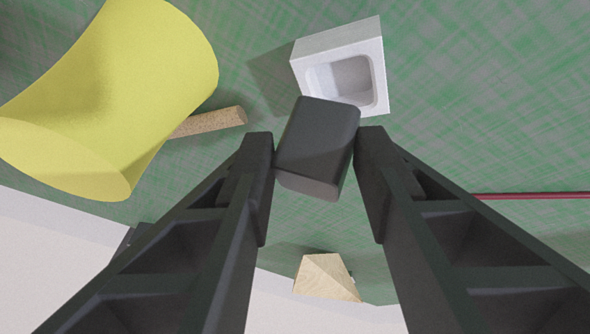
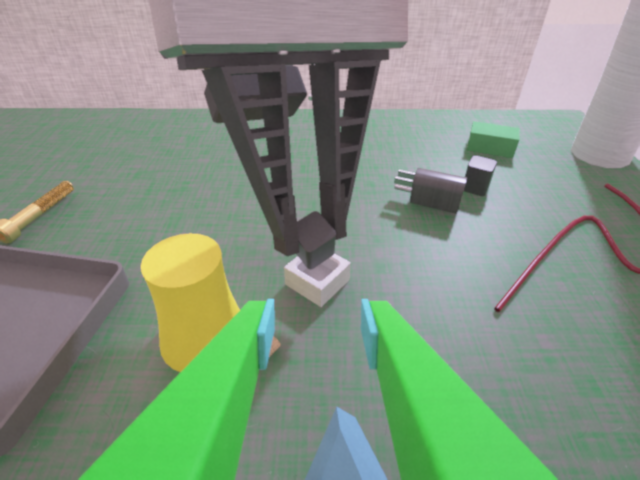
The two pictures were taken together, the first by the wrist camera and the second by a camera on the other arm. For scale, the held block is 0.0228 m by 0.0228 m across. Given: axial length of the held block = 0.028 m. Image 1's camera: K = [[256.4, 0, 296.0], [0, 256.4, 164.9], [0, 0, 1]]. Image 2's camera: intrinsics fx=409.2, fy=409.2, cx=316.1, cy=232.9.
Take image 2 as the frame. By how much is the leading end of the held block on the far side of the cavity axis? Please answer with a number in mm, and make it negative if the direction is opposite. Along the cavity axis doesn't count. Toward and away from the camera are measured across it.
-3.0
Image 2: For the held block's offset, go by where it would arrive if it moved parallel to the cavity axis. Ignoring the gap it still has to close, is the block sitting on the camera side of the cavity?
Yes
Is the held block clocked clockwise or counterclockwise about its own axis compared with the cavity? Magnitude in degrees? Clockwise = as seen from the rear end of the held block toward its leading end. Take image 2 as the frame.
clockwise, 15°
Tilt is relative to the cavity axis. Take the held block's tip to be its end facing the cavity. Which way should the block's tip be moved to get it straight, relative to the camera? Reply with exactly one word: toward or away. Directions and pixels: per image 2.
toward
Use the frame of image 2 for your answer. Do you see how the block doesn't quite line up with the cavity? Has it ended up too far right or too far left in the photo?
It's ended up too far left.
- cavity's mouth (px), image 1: (342, 89)
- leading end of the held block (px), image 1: (329, 117)
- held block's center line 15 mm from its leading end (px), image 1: (316, 152)
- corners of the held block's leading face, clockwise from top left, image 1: (298, 93), (360, 106), (356, 138), (305, 126)
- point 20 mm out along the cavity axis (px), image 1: (340, 122)
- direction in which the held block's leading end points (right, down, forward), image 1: [0.34, -0.89, 0.31]
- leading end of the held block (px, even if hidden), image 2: (313, 250)
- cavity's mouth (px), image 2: (317, 264)
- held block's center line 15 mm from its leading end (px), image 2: (312, 240)
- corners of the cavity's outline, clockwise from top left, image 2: (294, 266), (315, 249), (340, 263), (320, 281)
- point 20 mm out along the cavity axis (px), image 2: (317, 243)
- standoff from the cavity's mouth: 16.9 mm
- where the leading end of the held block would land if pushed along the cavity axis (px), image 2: (313, 267)
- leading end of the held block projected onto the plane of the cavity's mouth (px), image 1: (332, 90)
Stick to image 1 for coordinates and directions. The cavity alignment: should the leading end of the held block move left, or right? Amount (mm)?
right, 4.1 mm
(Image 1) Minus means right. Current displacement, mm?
4.1 mm
